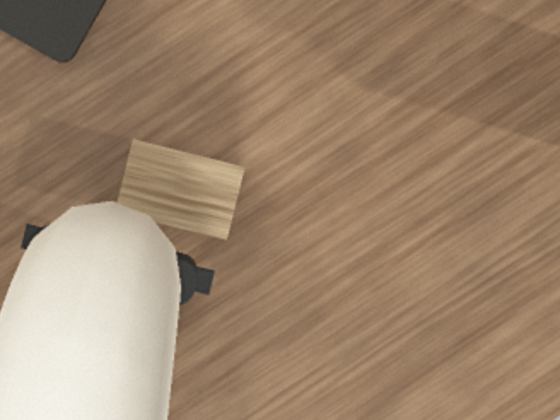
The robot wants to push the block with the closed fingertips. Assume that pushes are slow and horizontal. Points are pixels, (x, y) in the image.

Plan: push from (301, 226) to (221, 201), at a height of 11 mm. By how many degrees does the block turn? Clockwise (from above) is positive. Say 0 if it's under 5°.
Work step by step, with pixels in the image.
In the image, it goes mostly left.
The center of mass is at (180, 188).
The push's line passes through the center of mass.
Pushing left, through the center of mass, slides it with almost no turn.
Answer: 0
